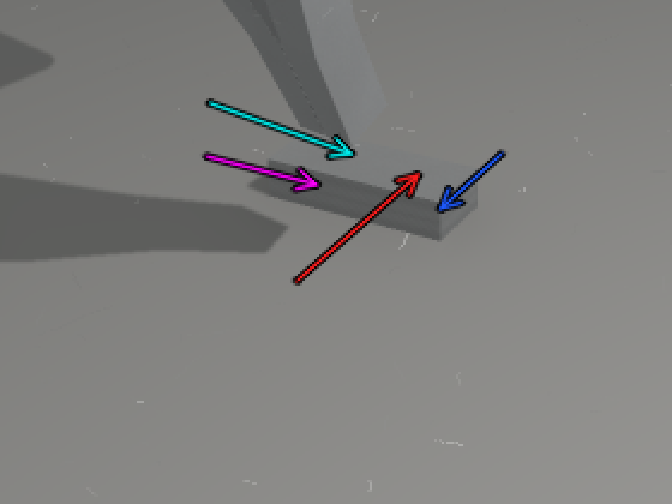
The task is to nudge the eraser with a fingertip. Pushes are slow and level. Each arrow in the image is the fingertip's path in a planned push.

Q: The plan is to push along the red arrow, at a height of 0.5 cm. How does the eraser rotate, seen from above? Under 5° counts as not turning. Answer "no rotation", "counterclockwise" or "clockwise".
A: counterclockwise
